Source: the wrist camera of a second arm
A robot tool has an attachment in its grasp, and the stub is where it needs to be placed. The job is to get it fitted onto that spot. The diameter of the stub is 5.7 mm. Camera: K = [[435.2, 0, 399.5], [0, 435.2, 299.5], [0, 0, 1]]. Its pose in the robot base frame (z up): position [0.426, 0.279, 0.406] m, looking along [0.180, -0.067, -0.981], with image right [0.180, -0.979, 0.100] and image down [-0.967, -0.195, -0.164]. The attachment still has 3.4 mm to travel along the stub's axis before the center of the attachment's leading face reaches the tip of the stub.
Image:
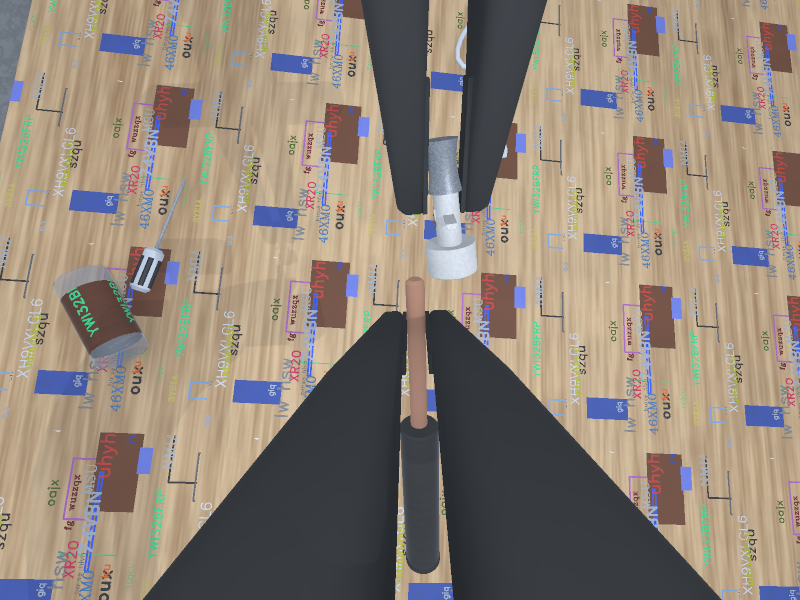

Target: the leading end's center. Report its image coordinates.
[452, 270]
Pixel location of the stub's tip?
[414, 278]
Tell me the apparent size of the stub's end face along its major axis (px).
13 px
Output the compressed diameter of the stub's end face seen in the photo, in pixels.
5 px
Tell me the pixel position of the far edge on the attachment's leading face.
[451, 261]
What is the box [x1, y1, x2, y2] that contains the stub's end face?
[408, 276, 421, 281]
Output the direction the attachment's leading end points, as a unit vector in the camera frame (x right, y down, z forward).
[0.14, 0.89, 0.43]
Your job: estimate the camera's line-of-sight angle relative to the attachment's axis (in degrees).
67 degrees
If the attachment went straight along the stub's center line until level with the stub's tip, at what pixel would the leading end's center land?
[452, 281]
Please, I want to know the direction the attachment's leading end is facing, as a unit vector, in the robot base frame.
[-0.76, -0.34, -0.55]
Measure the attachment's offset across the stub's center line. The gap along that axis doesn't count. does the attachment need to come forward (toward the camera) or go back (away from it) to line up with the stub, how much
back, 3 mm
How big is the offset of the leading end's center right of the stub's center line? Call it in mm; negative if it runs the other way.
11
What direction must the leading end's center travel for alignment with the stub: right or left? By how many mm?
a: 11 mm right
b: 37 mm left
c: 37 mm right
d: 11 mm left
d
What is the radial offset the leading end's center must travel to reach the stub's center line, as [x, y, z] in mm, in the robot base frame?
[-0.4, 10.4, -4.0]
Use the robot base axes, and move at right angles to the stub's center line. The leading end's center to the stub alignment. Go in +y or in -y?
+y
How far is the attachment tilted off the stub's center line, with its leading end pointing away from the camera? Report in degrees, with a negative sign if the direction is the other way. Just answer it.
1
